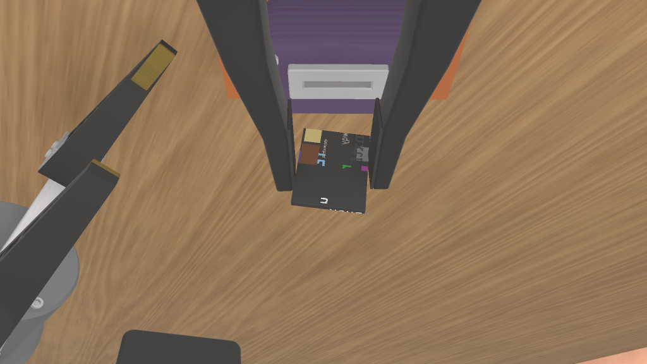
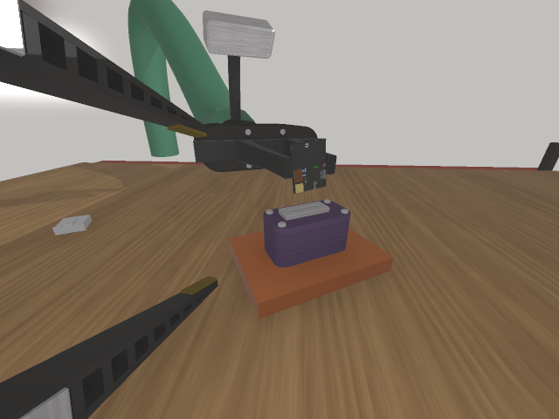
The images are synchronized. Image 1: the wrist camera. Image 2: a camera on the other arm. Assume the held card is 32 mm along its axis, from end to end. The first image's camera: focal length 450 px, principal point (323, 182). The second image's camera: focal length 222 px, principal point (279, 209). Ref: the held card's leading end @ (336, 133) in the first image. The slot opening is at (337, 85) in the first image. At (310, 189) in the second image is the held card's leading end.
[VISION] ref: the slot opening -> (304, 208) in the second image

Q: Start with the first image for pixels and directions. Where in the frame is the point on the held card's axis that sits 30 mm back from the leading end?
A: (328, 202)

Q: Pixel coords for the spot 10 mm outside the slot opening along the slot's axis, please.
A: (338, 105)

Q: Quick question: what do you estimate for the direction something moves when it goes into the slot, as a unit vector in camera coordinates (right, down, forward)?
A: [0.00, -0.82, 0.57]

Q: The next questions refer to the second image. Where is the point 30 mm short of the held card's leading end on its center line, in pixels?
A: (308, 144)

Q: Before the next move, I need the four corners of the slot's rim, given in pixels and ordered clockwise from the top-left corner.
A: (288, 210), (317, 204), (319, 206), (290, 211)

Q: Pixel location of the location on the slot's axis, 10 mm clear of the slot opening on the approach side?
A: (304, 195)

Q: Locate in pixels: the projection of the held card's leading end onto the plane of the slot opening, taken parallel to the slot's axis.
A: (308, 211)

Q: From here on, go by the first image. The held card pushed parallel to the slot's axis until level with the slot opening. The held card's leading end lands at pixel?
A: (336, 100)

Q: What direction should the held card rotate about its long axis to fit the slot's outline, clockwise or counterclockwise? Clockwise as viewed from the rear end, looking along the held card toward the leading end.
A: Counterclockwise

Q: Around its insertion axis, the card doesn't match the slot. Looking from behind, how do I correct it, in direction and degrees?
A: Counter-clockwise by 3.0°

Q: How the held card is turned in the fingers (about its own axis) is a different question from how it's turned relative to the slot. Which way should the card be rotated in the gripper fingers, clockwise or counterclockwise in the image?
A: Counterclockwise

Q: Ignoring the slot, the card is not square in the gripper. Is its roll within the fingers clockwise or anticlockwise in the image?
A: Clockwise

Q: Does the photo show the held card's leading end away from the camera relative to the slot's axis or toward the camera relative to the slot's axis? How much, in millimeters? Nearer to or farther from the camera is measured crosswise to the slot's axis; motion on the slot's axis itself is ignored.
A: Away, 7.5 mm

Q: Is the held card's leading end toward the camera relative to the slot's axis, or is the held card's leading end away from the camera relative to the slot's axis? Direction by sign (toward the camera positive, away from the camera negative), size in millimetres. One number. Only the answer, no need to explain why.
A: -7.5

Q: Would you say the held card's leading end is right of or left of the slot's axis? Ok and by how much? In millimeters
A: Left, 0.8 mm

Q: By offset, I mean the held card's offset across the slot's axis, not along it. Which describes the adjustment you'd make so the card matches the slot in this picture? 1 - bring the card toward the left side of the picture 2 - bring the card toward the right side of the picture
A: 2

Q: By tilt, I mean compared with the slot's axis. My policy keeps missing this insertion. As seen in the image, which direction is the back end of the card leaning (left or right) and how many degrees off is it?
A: Left, 6.0 degrees

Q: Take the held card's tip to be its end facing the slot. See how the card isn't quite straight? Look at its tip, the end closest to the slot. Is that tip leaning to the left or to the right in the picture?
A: Right

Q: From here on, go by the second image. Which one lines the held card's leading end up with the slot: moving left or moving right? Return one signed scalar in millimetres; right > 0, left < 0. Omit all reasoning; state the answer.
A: -3.5

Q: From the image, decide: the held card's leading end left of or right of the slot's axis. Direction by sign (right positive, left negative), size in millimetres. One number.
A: 3.5
